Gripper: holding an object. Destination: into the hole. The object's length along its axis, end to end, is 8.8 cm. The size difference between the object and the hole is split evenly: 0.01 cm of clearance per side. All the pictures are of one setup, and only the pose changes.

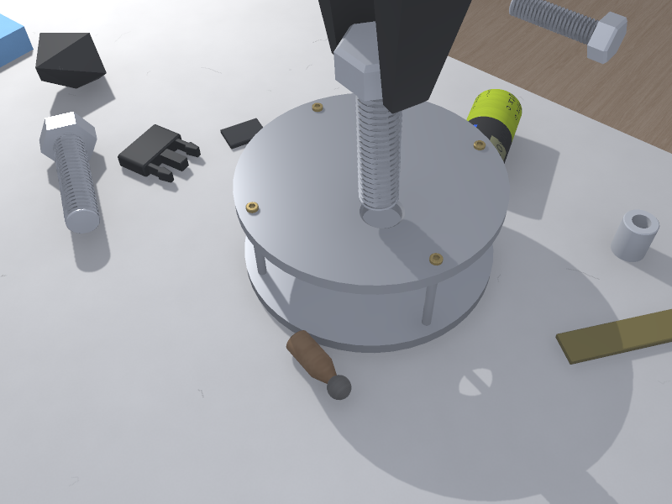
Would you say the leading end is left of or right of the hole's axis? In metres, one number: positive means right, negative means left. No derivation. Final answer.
-0.0021

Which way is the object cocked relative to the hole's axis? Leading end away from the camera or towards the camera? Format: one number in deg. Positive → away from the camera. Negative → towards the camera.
2

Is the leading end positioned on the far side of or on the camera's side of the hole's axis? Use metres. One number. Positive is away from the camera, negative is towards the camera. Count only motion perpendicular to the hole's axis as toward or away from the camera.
-0.0008

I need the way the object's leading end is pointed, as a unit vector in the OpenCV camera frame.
[0.05, 0.62, 0.78]

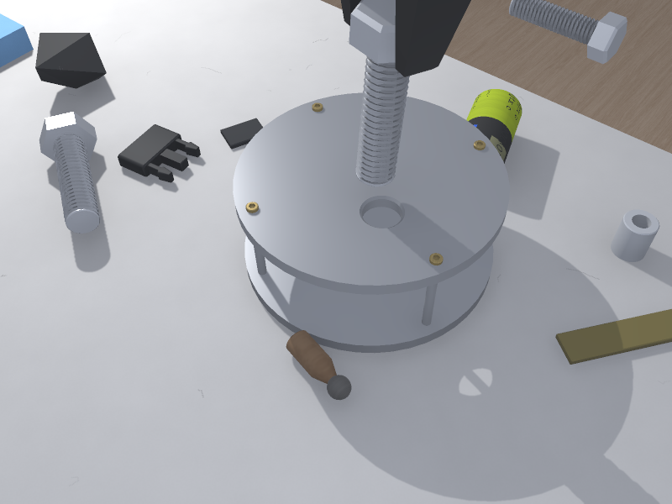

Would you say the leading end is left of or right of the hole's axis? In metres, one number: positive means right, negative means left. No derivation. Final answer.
-0.0044

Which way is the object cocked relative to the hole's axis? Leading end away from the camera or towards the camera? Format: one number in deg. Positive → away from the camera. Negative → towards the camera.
-2

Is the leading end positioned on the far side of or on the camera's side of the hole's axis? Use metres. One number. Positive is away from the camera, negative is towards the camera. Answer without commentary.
0.0123

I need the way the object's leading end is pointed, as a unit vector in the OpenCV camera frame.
[-0.05, 0.67, 0.74]

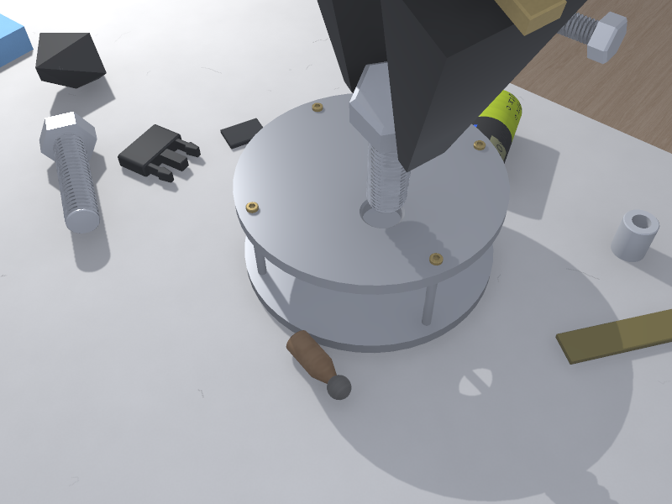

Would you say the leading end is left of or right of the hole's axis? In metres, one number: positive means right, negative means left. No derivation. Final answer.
0.0015

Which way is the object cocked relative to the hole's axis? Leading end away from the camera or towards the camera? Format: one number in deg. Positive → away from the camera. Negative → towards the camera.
20

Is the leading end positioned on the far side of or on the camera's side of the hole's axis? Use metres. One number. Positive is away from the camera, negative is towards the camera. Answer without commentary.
0.0010

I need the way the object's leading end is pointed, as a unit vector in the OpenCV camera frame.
[0.02, 0.35, 0.94]

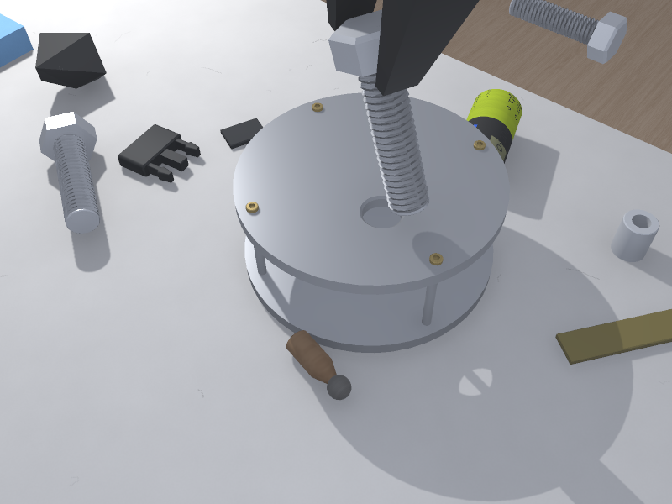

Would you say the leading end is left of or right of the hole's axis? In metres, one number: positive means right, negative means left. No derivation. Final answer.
0.0130

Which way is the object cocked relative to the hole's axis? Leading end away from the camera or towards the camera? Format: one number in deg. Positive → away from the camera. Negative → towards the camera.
-13

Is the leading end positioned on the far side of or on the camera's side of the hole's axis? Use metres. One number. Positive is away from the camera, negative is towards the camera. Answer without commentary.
-0.0074

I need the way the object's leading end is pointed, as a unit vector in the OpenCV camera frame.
[0.24, 0.79, 0.56]

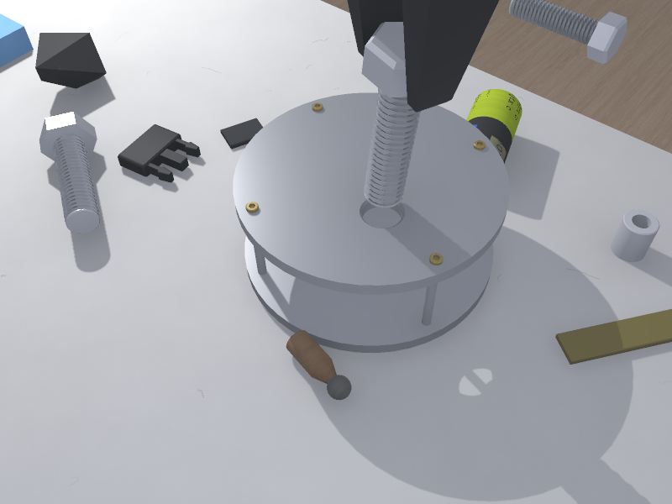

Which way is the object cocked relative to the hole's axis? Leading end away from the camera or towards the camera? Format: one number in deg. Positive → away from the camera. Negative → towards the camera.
1

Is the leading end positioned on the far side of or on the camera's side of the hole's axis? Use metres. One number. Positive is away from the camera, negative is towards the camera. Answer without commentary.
0.0054

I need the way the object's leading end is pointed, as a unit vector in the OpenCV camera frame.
[-0.07, 0.62, 0.78]

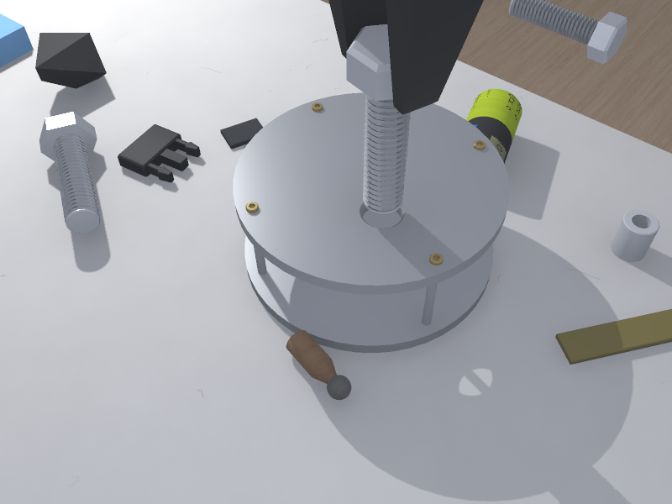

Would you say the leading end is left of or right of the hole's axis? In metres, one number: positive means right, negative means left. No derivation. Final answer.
0.0000

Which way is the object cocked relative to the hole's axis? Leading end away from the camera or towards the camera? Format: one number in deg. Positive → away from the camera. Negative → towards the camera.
0

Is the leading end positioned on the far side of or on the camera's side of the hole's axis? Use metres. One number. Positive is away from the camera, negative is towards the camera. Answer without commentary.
0.0000

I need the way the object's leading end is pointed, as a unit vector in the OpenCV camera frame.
[0.01, 0.65, 0.76]

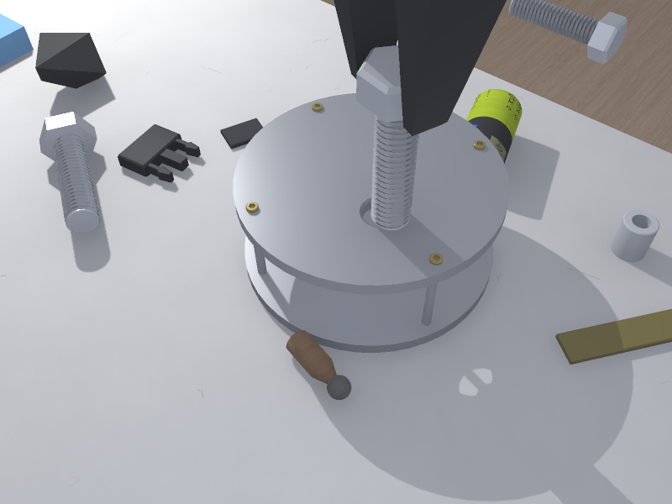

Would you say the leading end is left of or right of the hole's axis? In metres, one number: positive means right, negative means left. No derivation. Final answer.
0.0044

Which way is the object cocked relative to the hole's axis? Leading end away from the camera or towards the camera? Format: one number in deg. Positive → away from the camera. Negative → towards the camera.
0

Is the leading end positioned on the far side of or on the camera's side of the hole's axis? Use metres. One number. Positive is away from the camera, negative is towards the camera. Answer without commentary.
-0.0039

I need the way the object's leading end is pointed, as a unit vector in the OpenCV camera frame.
[0.01, 0.65, 0.76]

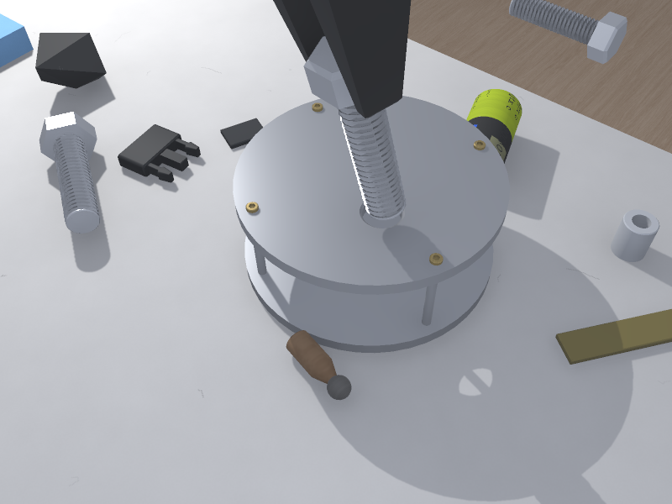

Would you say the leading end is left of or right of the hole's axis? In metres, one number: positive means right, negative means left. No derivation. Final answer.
0.0018

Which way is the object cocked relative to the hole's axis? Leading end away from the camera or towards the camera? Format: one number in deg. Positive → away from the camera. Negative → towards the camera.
0

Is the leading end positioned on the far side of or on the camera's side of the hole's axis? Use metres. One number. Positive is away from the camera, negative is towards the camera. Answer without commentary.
-0.0063

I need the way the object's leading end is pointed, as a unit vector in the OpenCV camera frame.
[0.23, 0.64, 0.73]
